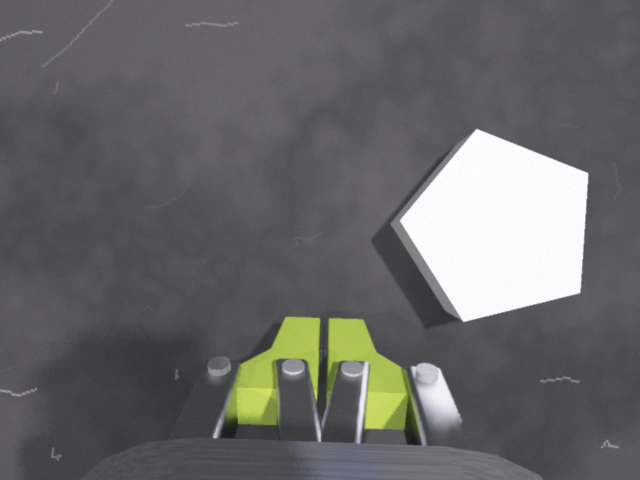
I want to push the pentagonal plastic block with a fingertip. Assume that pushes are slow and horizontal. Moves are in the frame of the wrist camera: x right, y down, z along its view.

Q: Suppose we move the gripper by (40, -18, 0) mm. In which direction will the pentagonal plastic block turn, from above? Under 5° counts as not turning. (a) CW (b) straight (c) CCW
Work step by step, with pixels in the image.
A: The push goes from (323, 333) to (479, 262).
In the image, it goes mostly right.
The center of mass is at (488, 228).
The push's line passes below the center of mass.
Pushing right, below the center of mass, turns it counterclockwise.
Answer: c

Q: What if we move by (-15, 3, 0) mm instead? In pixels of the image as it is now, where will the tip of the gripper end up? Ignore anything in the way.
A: (264, 344)

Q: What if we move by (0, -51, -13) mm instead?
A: (324, 123)

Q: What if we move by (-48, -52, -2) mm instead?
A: (132, 127)

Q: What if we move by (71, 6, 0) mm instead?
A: (599, 356)
